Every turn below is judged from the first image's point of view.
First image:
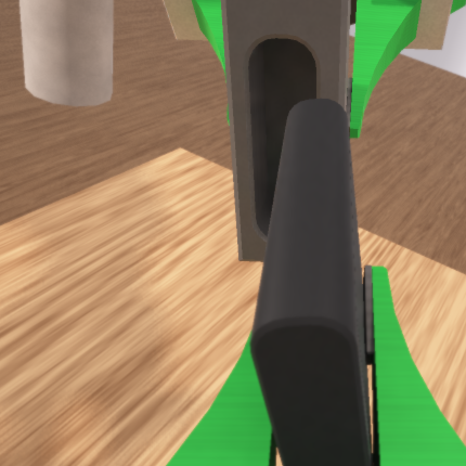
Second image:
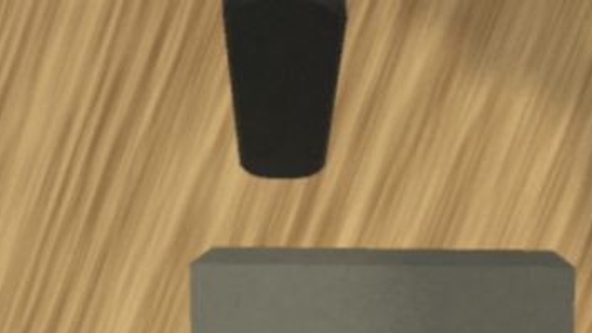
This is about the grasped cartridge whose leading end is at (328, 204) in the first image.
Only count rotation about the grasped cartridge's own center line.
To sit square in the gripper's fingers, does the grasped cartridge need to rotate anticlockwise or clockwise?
clockwise
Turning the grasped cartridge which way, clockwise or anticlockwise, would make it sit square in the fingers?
clockwise
